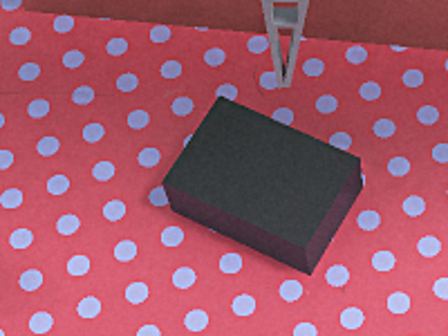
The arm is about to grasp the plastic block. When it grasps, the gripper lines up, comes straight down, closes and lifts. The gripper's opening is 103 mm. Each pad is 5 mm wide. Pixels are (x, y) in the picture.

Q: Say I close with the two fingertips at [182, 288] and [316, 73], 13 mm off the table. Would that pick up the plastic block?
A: Yes.
